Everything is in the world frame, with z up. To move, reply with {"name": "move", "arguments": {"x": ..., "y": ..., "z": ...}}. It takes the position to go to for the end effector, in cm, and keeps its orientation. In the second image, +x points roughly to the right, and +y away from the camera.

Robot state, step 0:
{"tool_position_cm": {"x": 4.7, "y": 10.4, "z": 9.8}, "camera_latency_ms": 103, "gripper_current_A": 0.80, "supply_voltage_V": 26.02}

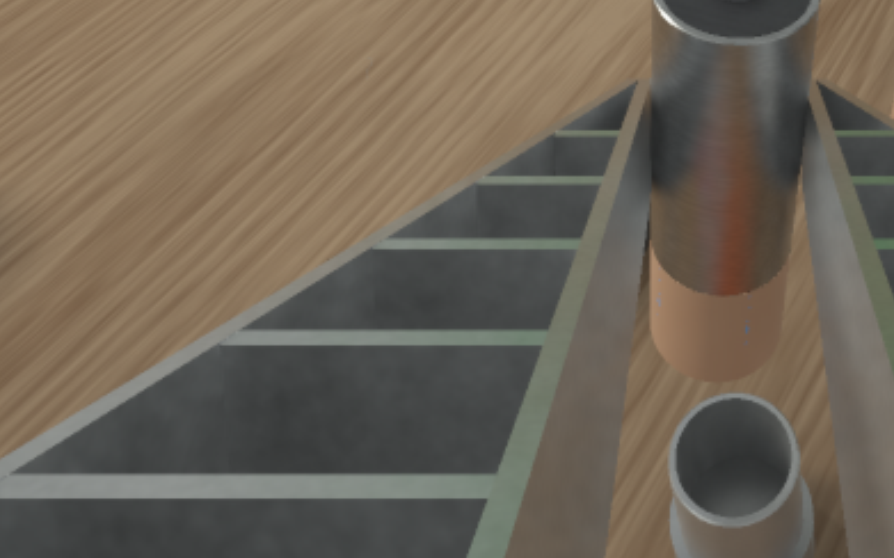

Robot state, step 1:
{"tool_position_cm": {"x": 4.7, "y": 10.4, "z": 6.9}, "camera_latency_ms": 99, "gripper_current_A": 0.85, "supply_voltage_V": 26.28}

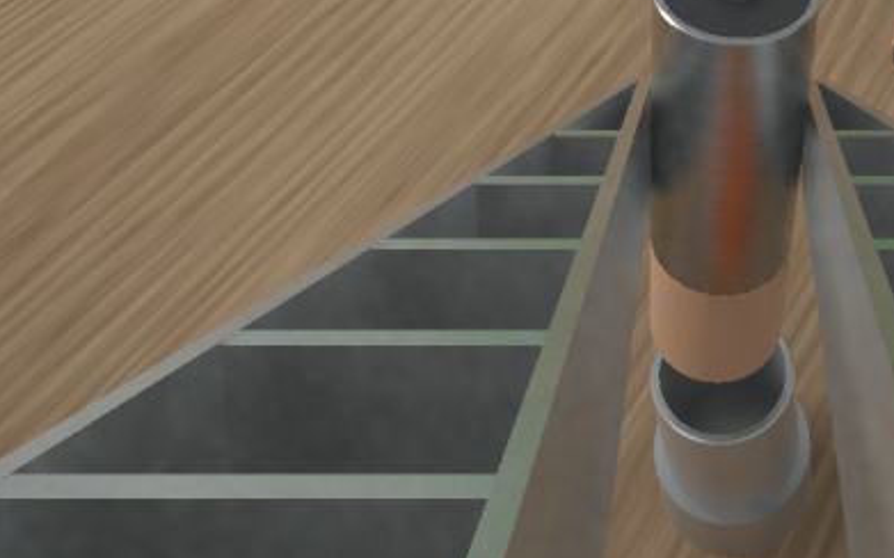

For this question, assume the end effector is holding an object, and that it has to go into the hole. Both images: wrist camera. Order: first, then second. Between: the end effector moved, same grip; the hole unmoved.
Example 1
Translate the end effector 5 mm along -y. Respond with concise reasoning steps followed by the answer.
Now at {"x": 4.7, "y": 10.4, "z": 6.9}
Move by {"x": 0.0, "y": -0.5, "z": 0.0}
x: 4.7 + 0.0 = 4.7
y: 10.4 - 0.5 = 9.9
z: 6.9 + 0.0 = 6.9
=> {"name": "move", "arguments": {"x": 4.7, "y": 9.9, "z": 6.9}}
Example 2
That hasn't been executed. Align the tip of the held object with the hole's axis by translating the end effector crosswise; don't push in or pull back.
{"name": "move", "arguments": {"x": 4.7, "y": 10.4, "z": 6.9}}
